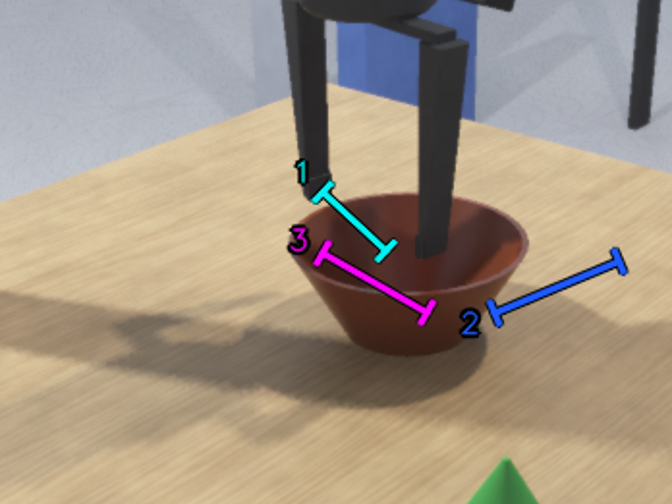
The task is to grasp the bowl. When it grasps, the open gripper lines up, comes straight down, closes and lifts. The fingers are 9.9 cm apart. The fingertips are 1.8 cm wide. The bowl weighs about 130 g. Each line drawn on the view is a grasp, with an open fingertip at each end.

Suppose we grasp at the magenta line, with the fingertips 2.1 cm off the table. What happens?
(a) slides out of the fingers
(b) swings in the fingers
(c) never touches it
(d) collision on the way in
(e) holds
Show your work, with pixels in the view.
Open fingertips: [322, 253] and [426, 312]
Way in: clear.
The fingers overlap it by 3.4 cm from their tips.
Width at the pads: 2.4 cm
Once gripped, the pads press on it about 25° from head-on.
Weight: about 130 g
Center of mass: [407, 287], 5.6 cm horizontally from the middle of where it's gripped
That's more twist than the pads can resist.
Answer: b
